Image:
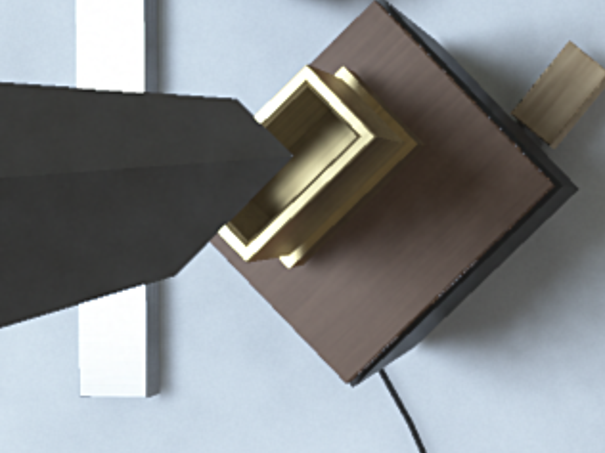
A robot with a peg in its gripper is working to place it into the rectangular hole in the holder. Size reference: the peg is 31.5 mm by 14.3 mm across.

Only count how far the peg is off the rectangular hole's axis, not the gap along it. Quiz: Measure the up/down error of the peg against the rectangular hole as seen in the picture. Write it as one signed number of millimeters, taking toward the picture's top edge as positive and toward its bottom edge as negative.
-6 mm
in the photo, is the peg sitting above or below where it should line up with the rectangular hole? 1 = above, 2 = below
2
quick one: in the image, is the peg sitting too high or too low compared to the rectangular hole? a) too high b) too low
b
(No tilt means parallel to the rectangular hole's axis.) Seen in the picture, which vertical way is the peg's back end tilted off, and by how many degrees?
Down, 4.7°
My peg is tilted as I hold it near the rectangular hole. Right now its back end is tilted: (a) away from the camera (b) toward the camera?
a
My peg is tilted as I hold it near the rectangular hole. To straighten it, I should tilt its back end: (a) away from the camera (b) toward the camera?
b
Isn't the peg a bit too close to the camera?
No
